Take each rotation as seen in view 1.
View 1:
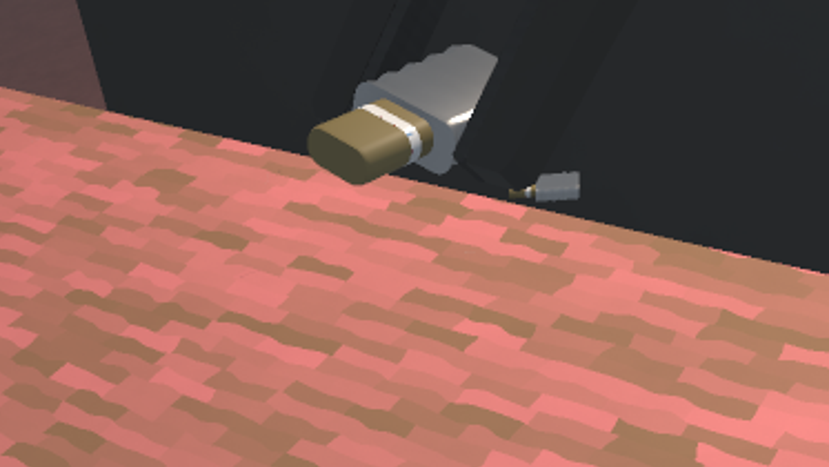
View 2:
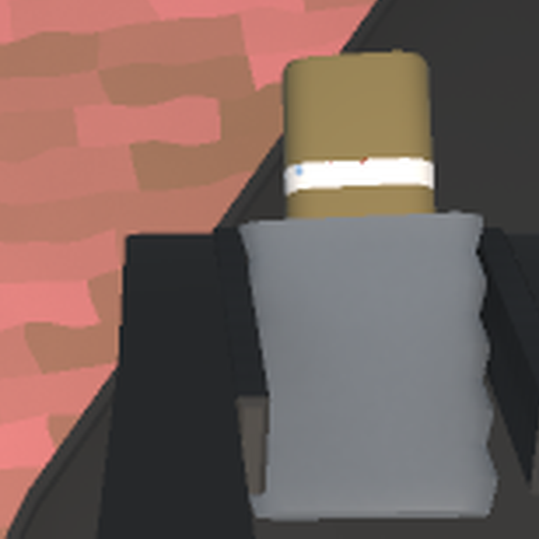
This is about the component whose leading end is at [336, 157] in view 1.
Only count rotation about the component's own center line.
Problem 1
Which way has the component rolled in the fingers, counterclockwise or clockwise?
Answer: Clockwise
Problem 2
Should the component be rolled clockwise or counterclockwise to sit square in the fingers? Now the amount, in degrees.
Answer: Counterclockwise, 11 degrees
